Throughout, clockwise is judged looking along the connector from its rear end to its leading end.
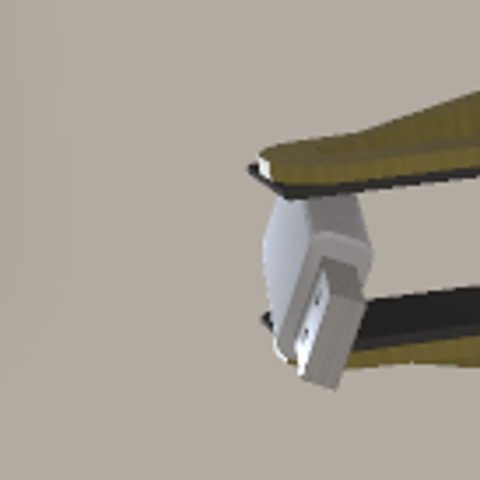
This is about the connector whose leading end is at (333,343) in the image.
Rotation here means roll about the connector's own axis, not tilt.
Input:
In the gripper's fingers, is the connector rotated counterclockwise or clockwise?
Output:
Counterclockwise
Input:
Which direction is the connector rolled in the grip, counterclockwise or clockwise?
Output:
Counterclockwise
